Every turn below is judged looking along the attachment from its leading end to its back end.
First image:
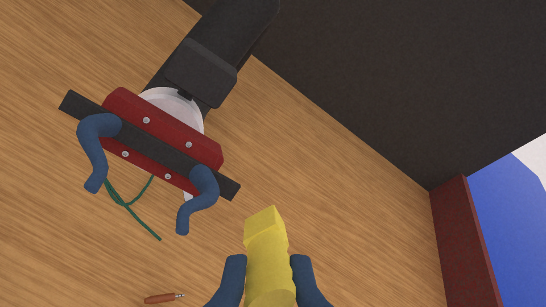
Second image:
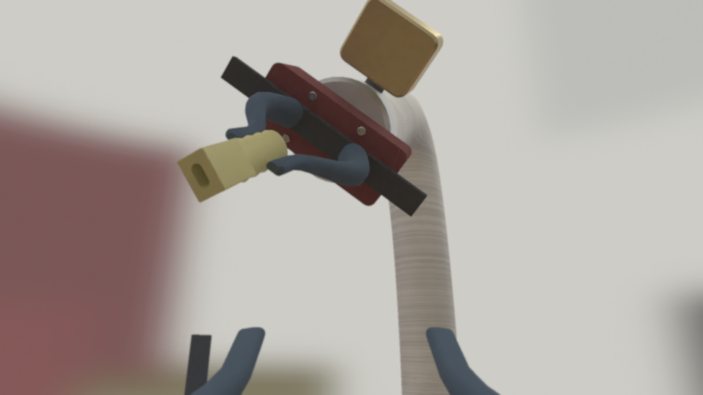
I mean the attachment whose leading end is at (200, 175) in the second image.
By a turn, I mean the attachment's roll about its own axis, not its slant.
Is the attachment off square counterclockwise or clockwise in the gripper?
clockwise
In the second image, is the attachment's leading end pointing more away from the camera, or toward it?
toward
